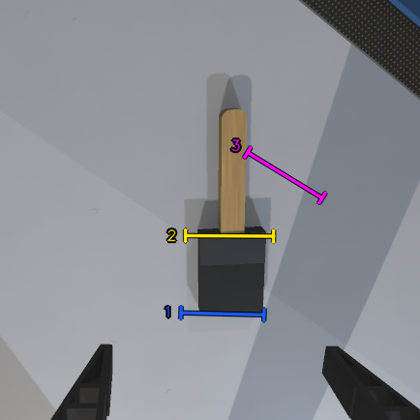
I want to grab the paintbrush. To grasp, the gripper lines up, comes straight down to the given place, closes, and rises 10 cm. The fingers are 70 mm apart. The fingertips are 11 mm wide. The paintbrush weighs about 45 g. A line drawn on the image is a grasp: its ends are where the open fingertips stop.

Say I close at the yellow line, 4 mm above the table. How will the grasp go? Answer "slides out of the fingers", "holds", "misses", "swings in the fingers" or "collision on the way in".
holds
